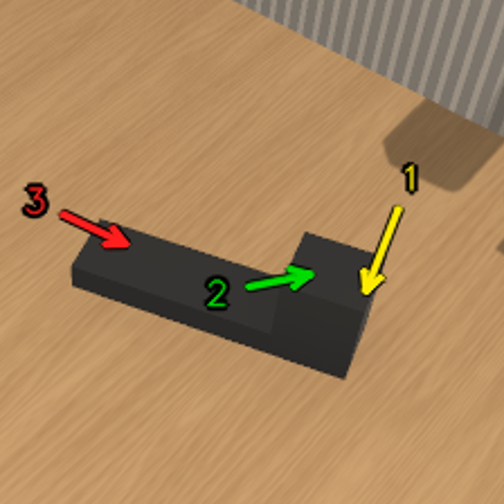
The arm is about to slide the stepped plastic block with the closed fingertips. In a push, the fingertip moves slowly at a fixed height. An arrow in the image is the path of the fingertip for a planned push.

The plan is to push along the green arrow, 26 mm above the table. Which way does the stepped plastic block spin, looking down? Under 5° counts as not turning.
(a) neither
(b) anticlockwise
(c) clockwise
a
